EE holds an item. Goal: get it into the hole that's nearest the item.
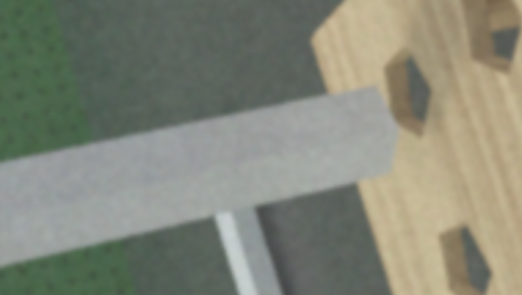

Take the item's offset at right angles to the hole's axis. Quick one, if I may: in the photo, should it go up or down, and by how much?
Up, 3.3 mm
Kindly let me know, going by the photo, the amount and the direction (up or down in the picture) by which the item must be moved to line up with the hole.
Up, 3.3 mm
